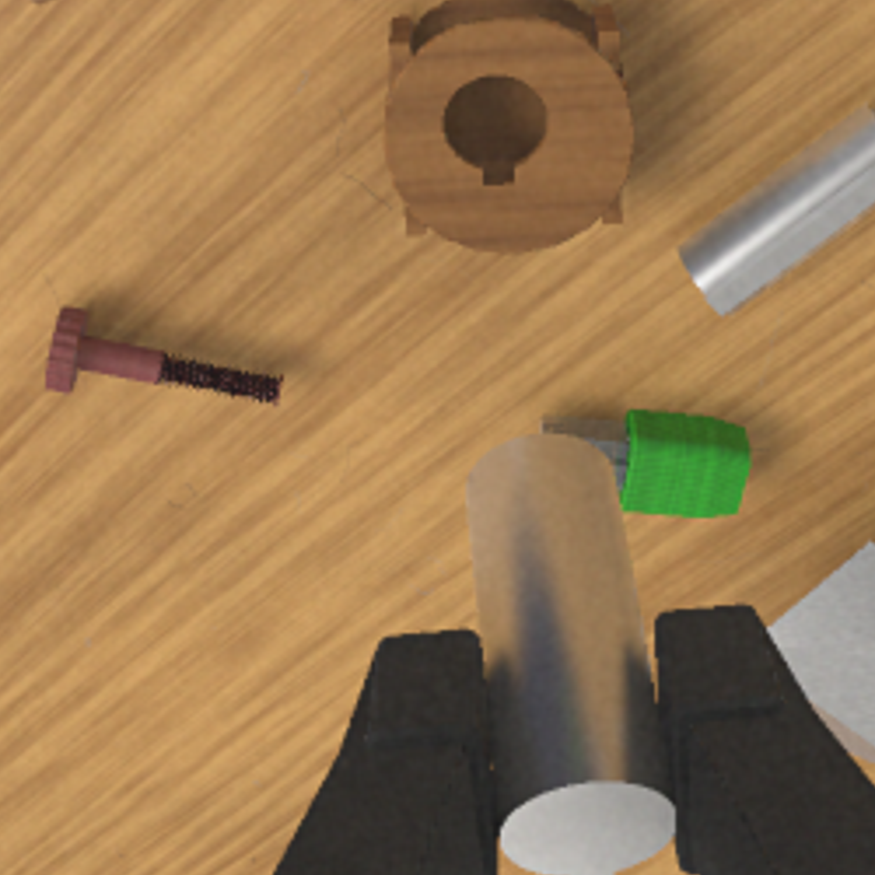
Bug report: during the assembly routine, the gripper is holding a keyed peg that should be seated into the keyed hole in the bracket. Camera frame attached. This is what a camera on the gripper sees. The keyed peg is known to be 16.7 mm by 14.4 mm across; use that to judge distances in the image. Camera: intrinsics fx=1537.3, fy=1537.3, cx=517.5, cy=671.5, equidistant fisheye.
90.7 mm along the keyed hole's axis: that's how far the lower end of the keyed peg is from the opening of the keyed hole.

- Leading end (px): (540, 487)
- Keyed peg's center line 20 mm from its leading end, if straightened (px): (551, 625)
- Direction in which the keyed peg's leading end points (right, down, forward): [-0.09, -0.79, 0.61]
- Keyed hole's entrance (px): (495, 123)
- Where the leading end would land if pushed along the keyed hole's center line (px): (509, 123)

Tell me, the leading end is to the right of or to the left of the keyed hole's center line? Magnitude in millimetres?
2.0 mm right

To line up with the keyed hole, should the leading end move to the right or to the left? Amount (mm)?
2.0 mm left
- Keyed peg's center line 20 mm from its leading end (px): (564, 652)

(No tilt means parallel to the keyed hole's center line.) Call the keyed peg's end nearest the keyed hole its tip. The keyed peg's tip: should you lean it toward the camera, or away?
away
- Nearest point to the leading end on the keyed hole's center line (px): (519, 487)

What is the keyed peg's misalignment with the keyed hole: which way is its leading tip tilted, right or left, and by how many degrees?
Left, 3 degrees

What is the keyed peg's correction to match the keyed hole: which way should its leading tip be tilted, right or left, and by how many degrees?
Right, 3 degrees
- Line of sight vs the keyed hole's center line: 22°
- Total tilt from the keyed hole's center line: 10°
